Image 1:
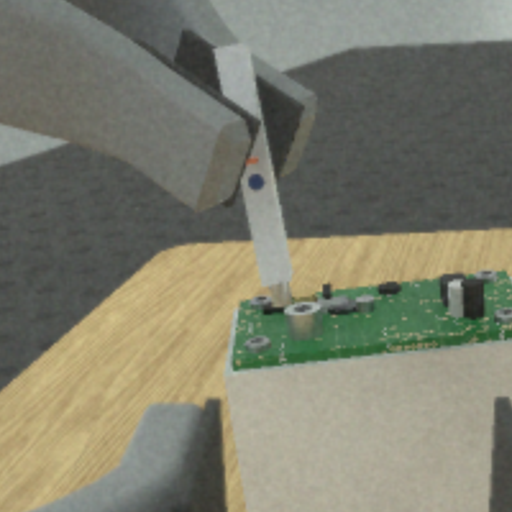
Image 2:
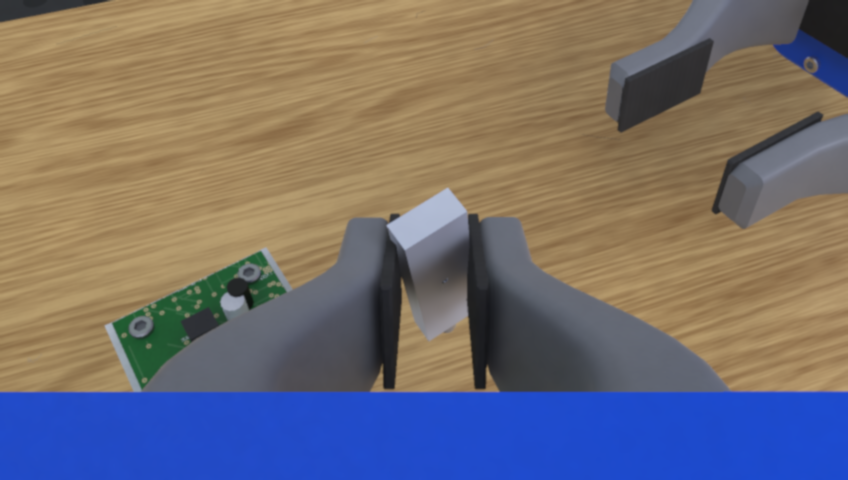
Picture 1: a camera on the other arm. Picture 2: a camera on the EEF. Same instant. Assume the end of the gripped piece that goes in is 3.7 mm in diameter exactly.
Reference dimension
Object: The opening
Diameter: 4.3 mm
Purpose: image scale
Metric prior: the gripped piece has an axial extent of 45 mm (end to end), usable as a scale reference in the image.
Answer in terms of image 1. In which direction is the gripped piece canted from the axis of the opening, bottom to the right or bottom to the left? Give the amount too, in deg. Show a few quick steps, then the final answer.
Bottom at [282, 304]
30 mm back along its center line: [249, 136]
If it were straight, that would be at [259, 137]
The difference has a component of 10.5 px to the left
At about 5.85 px/mm, that's 10.5 / 5.85 = 1.8 mm
Its upper end leans asin(1.8 / 30) = 3° that way, so its bottom points to the right
So: 3° right

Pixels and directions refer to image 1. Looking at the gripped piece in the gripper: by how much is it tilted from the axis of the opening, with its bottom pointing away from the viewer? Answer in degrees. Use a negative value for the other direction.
-9

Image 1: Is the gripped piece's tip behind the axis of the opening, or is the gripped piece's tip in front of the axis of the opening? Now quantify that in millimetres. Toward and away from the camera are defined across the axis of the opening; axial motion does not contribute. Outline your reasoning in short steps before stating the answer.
Image 1: bottom at [282, 304], opening at [302, 308]
Image 2: bottom at [446, 324], opening at [309, 419]
Let g be the gap along the axis, d the offset away from image 1's camera, and s the offset to the right in image 1
s ≈ -3.7 mm
In image 1 it looks 1.1 mm out along the axis: 0.94 g + 0.33 d = 1.1
In image 2 it looks 31.8 mm across the axis (right is positive): -0.97 d - 0.23 s = 31.8
Solving: g = 12.4 mm, d = -31.9 mm
So: 31.9 mm in front

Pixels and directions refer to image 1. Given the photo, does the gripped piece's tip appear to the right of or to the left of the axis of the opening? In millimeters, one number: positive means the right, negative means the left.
-3.7
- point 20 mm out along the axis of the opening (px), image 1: [290, 216]
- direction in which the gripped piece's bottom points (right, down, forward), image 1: [0.18, 0.94, 0.30]
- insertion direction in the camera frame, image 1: [0.11, 0.89, 0.44]
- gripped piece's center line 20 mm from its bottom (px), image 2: [439, 284]
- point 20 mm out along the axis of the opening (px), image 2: [295, 378]
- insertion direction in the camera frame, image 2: [0.00, 0.58, 0.81]
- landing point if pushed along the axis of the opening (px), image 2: [445, 352]
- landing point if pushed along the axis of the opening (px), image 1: [291, 367]

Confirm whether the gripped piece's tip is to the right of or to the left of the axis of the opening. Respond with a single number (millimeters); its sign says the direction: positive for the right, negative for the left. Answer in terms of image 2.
30.0

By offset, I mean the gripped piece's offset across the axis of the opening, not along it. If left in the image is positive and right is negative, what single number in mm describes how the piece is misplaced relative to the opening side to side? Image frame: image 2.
-30.0 mm
